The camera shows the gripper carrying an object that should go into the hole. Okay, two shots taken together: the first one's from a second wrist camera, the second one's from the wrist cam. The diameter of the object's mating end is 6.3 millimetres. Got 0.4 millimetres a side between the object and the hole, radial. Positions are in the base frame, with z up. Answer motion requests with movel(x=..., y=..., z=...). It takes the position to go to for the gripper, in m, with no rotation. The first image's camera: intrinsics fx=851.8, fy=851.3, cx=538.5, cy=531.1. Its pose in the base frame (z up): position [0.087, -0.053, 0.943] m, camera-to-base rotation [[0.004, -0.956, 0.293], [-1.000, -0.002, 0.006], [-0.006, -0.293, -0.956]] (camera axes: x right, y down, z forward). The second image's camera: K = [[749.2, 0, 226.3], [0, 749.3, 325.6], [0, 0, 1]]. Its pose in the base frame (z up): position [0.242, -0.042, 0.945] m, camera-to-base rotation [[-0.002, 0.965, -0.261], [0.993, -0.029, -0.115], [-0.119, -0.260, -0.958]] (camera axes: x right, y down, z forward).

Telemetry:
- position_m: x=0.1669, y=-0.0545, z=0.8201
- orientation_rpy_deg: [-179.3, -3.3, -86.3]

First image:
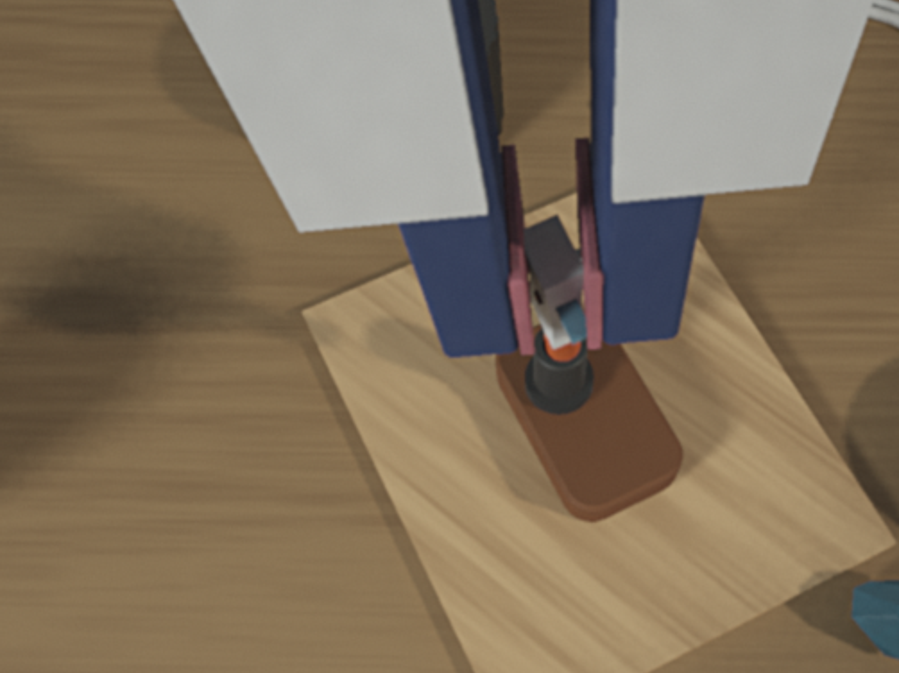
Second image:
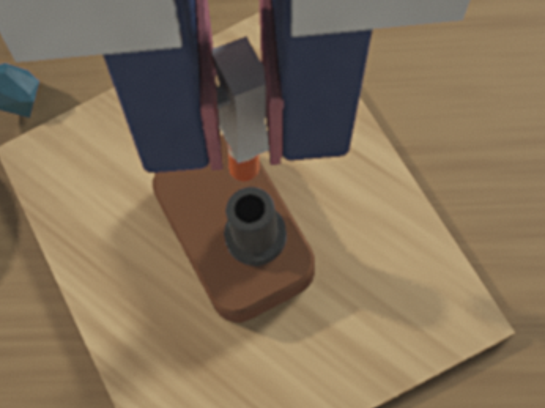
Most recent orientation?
[-179.3, -3.3, -86.3]
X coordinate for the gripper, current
0.1669 m
